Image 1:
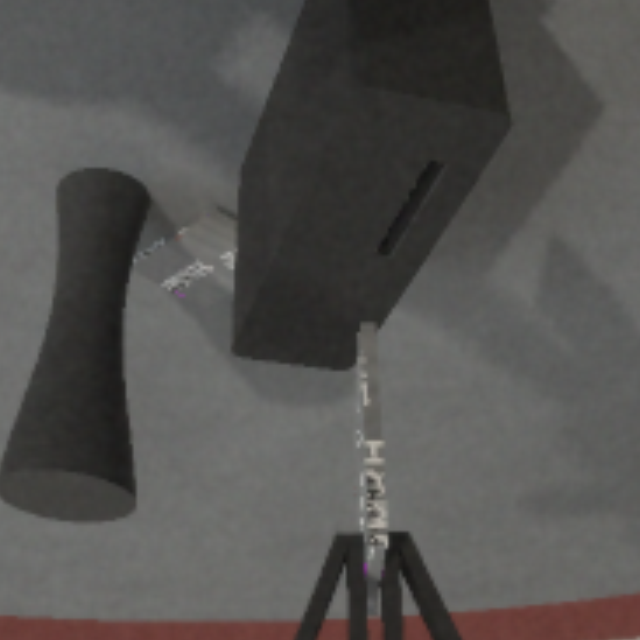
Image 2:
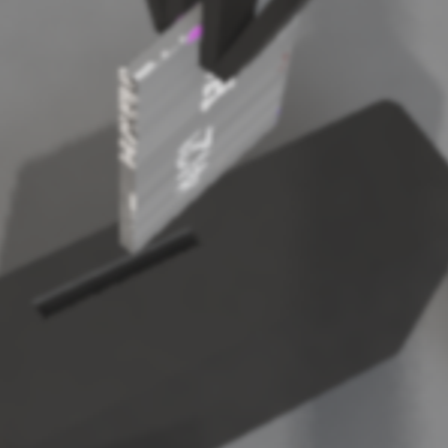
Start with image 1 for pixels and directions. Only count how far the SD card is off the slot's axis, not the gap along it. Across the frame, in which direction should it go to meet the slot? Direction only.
right
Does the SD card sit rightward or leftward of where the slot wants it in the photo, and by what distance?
Leftward, 8 mm
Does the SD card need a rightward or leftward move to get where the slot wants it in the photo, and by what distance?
Rightward, 8 mm
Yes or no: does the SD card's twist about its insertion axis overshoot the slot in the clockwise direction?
No
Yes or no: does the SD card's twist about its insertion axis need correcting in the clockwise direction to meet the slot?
Yes
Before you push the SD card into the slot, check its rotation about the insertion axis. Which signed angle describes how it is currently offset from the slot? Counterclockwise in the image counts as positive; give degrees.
+16°
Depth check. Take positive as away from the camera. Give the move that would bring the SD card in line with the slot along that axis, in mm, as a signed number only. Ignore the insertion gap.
-3
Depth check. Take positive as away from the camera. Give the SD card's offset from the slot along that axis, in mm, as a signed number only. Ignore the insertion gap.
+3
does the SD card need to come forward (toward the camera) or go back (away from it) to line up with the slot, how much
forward, 3 mm
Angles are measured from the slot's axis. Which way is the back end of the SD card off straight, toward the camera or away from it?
Toward the camera, by 5°.
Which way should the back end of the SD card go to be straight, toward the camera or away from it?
Away from the camera, by 5°.
